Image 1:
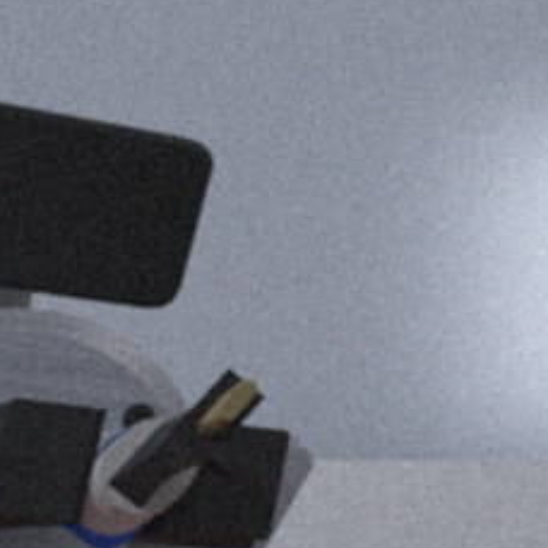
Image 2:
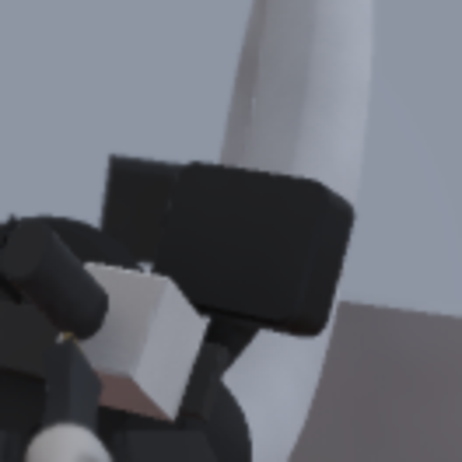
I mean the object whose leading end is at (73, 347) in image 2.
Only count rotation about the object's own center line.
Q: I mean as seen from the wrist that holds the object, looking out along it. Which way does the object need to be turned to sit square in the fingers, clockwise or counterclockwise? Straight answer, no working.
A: Clockwise
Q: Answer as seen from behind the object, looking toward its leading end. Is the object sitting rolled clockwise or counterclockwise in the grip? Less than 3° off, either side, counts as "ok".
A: Counterclockwise
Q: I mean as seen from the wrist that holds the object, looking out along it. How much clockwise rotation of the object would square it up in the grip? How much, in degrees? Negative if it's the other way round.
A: +32
